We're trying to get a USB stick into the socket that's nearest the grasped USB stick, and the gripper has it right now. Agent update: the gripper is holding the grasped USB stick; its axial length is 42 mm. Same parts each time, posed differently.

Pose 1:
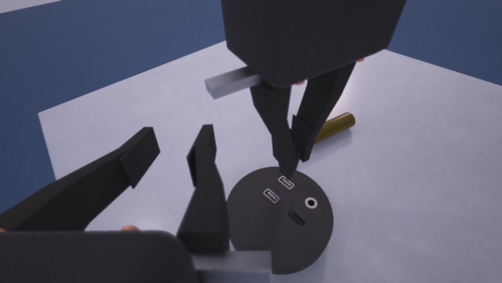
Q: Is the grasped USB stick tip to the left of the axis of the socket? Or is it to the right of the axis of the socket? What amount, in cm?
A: Left, 0.15 cm
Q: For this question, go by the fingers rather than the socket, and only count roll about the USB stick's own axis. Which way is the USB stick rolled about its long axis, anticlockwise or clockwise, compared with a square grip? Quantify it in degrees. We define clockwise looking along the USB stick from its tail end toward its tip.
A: Anticlockwise, 9°
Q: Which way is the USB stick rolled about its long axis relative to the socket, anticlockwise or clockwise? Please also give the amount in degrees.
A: Clockwise, 4°
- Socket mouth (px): [286, 182]

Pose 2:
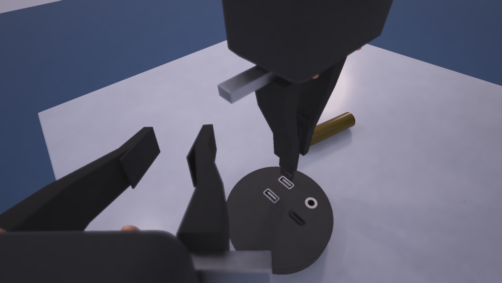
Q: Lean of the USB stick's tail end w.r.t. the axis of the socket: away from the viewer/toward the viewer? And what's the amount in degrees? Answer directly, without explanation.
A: 0°
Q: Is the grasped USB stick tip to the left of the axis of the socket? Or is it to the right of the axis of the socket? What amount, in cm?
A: 0.00 cm
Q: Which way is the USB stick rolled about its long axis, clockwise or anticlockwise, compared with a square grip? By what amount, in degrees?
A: 0°
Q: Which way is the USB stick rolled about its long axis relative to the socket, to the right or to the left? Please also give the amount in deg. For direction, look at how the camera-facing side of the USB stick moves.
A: 0°
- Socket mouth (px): [286, 182]
